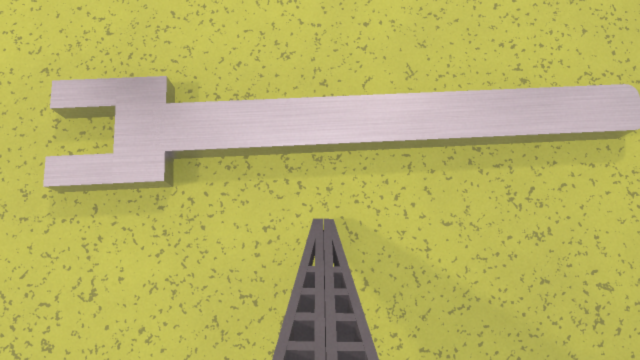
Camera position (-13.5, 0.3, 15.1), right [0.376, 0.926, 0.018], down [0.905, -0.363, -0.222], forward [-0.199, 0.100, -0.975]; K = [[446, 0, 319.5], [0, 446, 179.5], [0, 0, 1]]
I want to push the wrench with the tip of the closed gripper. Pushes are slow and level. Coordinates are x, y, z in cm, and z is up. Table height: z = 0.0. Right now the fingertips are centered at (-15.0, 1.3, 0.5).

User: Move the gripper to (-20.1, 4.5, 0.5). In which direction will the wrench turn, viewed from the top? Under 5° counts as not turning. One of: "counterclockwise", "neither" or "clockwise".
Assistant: counterclockwise
